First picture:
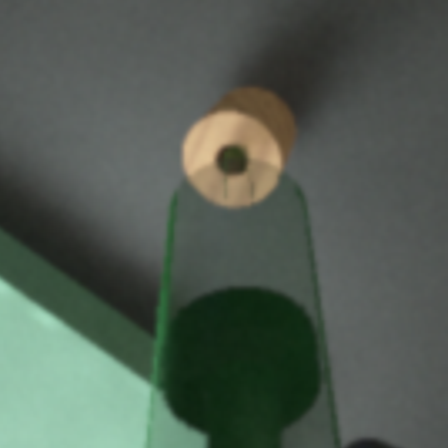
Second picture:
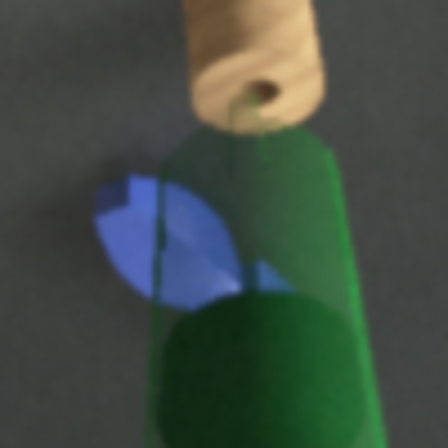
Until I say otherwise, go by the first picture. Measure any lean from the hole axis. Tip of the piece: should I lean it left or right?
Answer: Right.

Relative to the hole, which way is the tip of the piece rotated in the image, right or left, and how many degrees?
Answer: Left, 13 degrees

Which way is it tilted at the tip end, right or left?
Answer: left

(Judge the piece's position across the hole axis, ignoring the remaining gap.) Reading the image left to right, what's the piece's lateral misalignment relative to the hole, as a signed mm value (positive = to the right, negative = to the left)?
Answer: +1 mm

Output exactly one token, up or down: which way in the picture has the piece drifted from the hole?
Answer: up

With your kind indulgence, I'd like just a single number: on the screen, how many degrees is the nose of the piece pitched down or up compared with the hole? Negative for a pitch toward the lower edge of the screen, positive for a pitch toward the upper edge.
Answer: +13°

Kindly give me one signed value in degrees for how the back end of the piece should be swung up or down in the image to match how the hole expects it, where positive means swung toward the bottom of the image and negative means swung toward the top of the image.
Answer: -13°

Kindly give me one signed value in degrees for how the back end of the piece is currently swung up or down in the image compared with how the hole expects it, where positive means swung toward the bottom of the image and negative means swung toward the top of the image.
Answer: +13°
